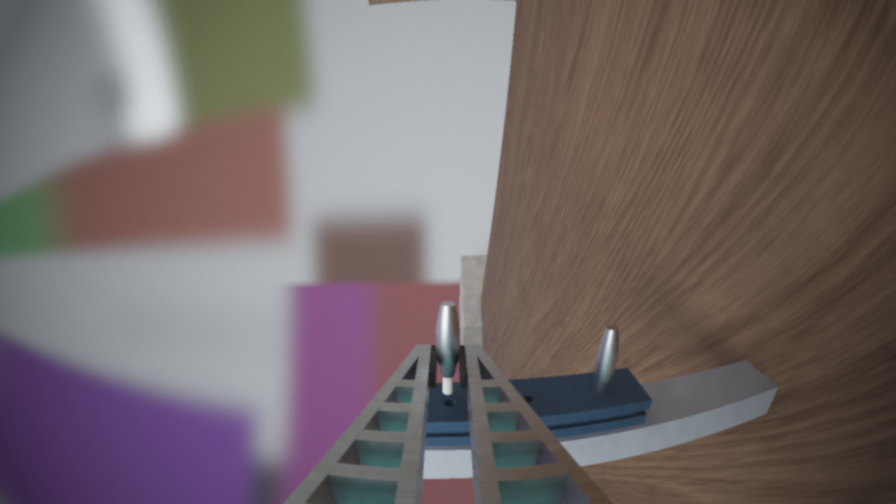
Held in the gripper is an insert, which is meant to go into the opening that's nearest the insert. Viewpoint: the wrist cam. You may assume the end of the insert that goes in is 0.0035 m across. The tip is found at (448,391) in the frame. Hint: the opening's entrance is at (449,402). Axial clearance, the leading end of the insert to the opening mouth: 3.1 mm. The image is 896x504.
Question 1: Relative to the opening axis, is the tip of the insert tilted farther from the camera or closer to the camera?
closer
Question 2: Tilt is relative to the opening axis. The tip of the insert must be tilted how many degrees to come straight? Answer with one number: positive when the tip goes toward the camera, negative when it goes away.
-2°
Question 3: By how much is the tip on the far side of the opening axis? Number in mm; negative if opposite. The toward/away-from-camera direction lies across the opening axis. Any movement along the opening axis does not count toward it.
+2.4
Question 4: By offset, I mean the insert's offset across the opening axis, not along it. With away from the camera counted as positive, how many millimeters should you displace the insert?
-2.4 mm
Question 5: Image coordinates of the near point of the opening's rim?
(449,406)
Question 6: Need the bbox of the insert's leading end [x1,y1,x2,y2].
[442, 388, 453, 394]
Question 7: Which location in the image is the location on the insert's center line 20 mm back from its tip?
(448,341)
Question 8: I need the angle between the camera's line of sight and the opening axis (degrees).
51
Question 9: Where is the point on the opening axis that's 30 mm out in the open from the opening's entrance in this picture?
(447,327)
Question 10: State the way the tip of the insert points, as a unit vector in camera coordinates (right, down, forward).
[0.00, 0.97, 0.23]
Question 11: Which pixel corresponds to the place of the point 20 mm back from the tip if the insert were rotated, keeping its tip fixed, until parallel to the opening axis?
(446,342)
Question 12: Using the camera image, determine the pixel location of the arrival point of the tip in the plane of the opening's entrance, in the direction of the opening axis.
(448,398)
